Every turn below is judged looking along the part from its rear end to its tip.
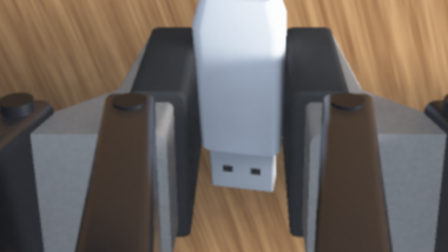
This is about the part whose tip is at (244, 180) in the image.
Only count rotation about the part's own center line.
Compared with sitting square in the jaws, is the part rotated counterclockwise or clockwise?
clockwise
